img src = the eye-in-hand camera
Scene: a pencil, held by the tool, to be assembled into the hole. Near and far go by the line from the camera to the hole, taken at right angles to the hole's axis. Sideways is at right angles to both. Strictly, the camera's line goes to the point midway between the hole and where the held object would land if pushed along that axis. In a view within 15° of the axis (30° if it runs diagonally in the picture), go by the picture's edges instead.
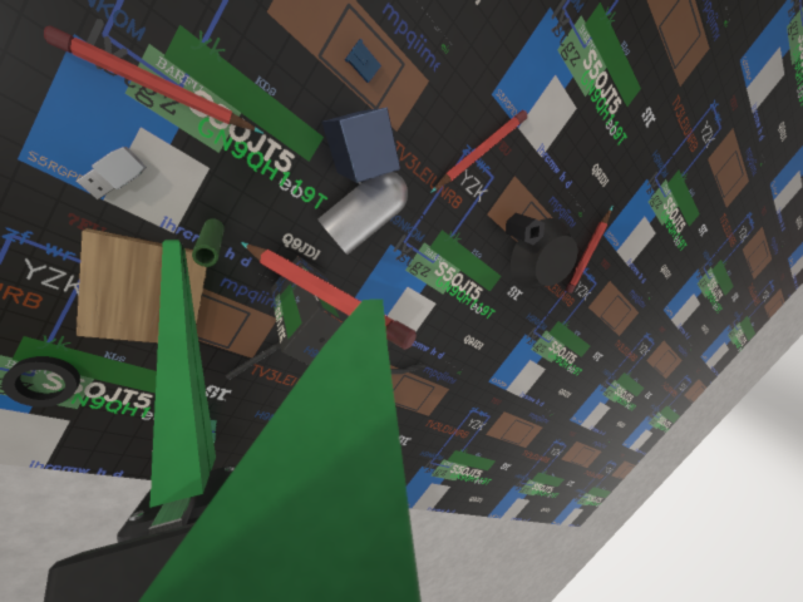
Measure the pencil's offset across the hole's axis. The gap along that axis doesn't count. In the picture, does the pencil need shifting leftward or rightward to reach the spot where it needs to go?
It needs shifting leftward.
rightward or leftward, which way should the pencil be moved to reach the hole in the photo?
leftward
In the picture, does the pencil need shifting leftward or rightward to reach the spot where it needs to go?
It needs shifting leftward.
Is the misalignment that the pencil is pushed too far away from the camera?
No
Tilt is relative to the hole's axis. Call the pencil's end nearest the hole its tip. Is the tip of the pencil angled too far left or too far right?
Too far left
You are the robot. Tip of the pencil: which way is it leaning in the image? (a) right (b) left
b
